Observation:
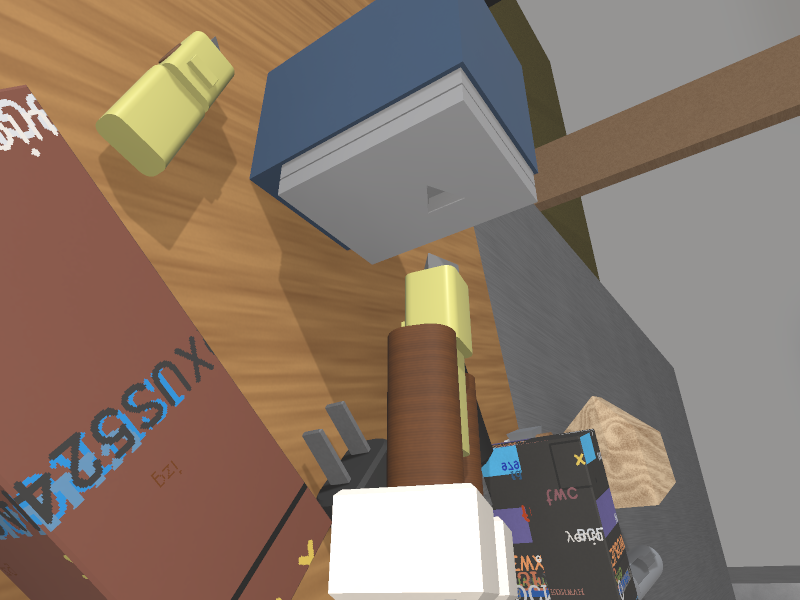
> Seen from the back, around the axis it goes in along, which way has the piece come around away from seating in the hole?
Clockwise
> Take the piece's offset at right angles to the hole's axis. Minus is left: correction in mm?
2 mm
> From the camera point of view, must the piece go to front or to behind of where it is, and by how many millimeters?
To behind, 3 mm
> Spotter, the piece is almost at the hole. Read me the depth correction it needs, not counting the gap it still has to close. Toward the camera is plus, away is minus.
-3 mm
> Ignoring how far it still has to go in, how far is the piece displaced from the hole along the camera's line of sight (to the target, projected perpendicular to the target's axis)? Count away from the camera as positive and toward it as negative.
-3 mm
